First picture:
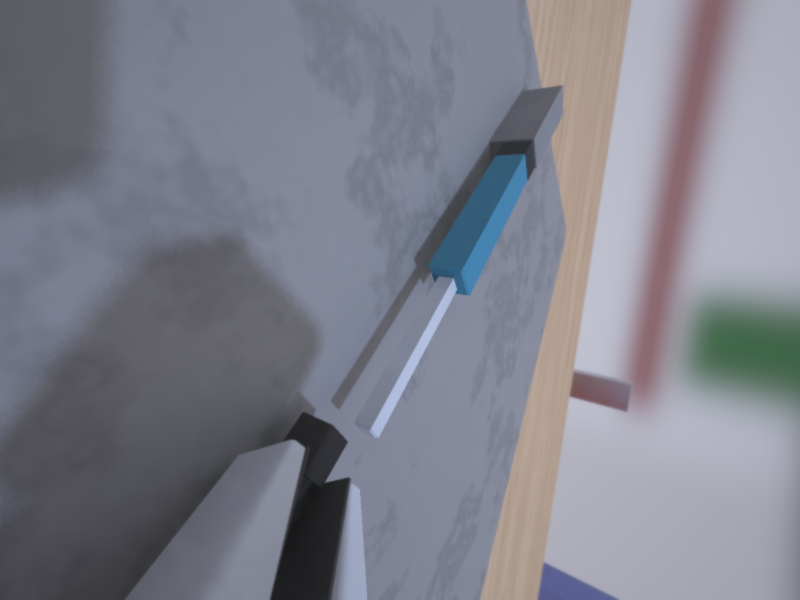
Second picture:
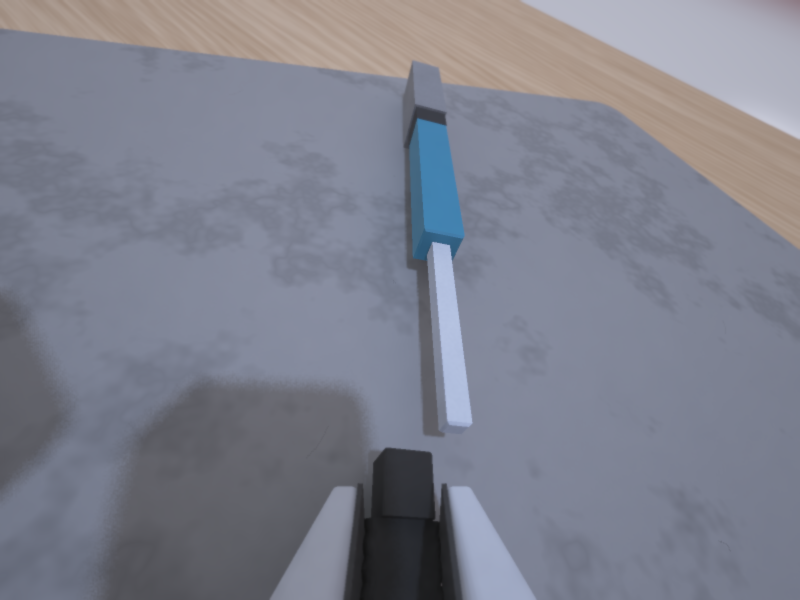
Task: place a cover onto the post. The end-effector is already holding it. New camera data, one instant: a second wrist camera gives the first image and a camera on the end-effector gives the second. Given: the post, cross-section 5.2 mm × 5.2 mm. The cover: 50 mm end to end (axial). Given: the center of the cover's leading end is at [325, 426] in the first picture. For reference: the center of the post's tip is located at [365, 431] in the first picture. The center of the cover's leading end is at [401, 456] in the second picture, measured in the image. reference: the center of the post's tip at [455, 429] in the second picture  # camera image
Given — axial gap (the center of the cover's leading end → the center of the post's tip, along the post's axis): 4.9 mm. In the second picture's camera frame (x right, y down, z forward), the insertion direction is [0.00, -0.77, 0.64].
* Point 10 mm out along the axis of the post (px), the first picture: [343, 470]
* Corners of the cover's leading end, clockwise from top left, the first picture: [302, 410], [333, 424], [349, 442], [319, 428]
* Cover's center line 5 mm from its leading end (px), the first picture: [313, 447]
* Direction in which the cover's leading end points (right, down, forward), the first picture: [0.46, -0.73, 0.52]
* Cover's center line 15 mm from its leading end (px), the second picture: [402, 550]
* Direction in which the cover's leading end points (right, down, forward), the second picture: [0.00, -0.77, 0.64]
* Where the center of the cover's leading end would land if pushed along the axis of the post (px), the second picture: [401, 431]
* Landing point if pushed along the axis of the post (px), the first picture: [337, 407]

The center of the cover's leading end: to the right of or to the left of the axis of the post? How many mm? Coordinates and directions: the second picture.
10.7 mm left

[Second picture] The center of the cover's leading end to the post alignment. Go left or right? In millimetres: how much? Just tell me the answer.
10.7 mm right

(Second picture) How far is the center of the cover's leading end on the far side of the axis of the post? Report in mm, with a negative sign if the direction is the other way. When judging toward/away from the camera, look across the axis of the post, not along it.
+0.1

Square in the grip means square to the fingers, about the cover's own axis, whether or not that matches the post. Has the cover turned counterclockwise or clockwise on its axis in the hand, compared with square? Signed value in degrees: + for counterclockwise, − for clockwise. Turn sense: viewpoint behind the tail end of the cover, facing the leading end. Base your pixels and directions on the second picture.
-17

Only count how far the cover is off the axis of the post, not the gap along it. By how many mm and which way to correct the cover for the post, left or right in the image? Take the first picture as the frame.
8.6 mm right

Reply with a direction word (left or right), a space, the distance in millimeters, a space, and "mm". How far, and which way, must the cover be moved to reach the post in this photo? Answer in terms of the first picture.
right 8.6 mm
